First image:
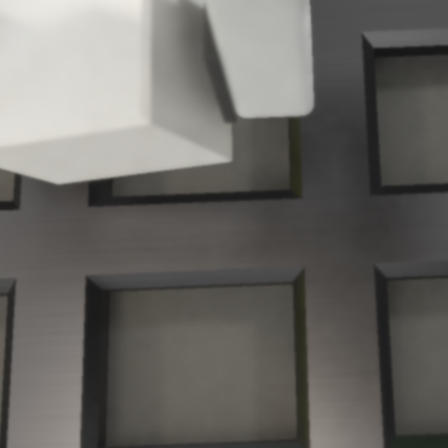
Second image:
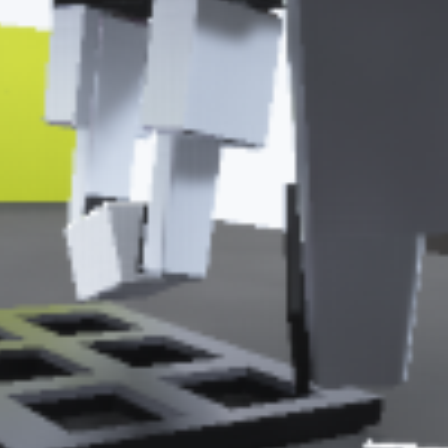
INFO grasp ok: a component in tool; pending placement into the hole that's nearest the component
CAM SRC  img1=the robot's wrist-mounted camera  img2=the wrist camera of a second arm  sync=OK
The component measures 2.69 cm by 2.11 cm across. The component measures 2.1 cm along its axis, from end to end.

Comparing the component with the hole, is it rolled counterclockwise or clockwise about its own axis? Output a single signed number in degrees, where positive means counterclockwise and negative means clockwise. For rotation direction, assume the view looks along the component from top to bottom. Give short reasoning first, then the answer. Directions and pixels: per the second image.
Across its bottom, its midline runs from (102, 294) to (167, 289)
Matched to the hole, that would run from (102, 294) to (167, 289)
So it's rolled about 0°
Answer: 0
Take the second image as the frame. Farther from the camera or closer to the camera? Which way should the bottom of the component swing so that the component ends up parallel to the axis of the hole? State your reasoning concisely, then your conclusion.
If it were straight, the component would be seen about 81° from end-on
It's seen about 97° from end-on
Its top leans 97 - 81 = 16° farther from the camera, so its bottom points closer to the camera
Answer: farther
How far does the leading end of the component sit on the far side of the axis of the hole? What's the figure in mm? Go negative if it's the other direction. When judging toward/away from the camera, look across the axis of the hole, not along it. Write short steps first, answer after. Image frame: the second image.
The second image: bottom at (135, 291), hole at (150, 350)
The first image: bottom at (145, 99), hole at (195, 118)
Let g be the gap along the axis, d the offset away from the second image's camera, and s the offset to the right in the second image
s ≈ -3.8 mm
In the second image it looks 15.7 mm out along the axis: 0.98 g + 0.21 d = 15.7
In the first image it looks 5.6 mm out along the axis: 0.35 g + 0.78 d + 0.52 s = 5.6
Solving: g = 15.4 mm, d = 2.8 mm
Answer: 2.8
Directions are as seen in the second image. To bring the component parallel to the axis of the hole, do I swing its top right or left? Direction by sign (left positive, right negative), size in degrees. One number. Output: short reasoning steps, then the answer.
Bottom at (135, 291)
20 mm back along its center line: (121, 217)
If it were straight, that would be at (135, 215)
The difference has a component of 13.7 px left
At about 3.85 px/mm, that's 13.7 / 3.85 = 3.6 mm
Its top leans asin(3.6 / 20) = 10° that way, so its bottom points right
Answer: -10
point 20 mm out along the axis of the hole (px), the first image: (169, 72)
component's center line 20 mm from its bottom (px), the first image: (50, 51)
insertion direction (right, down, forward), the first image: [0.01, 0.24, 0.97]
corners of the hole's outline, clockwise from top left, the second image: (87, 343), (161, 337), (215, 357), (138, 365)
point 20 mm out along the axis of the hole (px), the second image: (150, 276)
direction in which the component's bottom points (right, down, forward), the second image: [0.17, 0.98, 0.08]
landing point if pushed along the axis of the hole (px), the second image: (136, 348)
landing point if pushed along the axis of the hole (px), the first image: (168, 131)
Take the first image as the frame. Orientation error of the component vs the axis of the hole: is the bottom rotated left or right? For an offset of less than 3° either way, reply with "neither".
right
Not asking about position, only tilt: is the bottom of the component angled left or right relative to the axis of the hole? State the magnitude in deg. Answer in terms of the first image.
right, 19°
